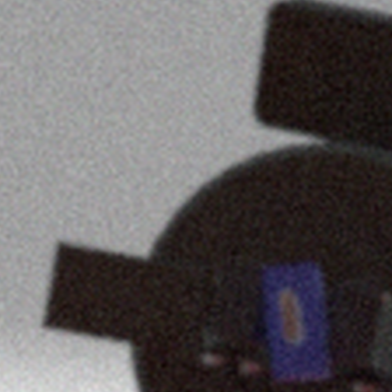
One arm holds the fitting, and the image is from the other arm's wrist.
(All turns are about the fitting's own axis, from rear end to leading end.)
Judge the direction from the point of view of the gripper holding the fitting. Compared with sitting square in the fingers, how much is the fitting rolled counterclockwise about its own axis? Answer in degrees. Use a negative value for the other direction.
-17
